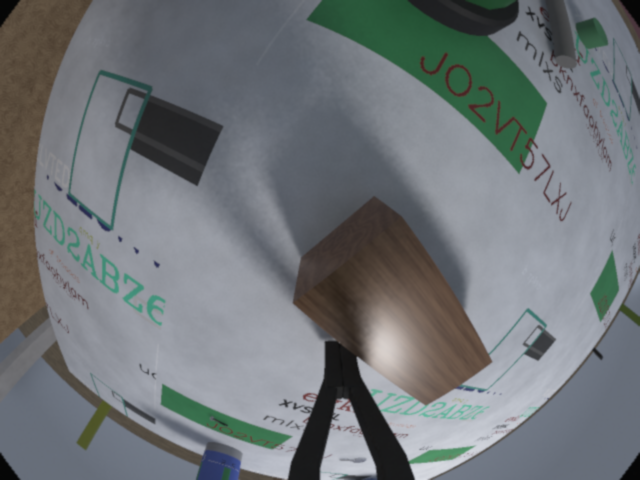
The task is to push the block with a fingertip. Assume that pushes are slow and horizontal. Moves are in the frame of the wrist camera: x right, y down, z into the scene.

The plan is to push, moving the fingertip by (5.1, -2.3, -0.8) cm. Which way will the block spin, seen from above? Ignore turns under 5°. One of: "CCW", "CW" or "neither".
CCW

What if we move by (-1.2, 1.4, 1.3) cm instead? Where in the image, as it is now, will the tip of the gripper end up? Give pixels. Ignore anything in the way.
(320, 357)
